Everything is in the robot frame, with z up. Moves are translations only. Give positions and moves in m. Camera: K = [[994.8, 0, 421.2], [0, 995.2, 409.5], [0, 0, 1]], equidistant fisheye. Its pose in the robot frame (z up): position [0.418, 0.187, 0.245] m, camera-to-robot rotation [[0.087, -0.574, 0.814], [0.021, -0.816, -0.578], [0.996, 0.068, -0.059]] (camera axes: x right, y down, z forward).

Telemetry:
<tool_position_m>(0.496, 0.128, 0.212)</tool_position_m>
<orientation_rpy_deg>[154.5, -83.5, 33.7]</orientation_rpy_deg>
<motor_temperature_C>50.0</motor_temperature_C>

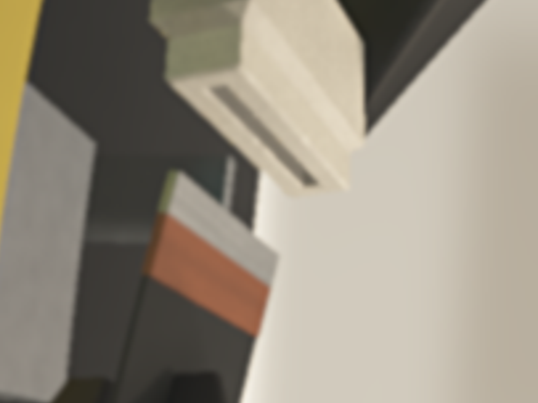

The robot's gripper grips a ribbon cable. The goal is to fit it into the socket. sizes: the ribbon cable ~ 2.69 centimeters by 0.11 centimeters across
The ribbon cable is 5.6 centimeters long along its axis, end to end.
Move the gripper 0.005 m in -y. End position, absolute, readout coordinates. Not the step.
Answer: (0.496, 0.123, 0.212)
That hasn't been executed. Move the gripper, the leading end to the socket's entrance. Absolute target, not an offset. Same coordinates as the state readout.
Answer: (0.507, 0.132, 0.214)
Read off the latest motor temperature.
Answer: 50.0 C
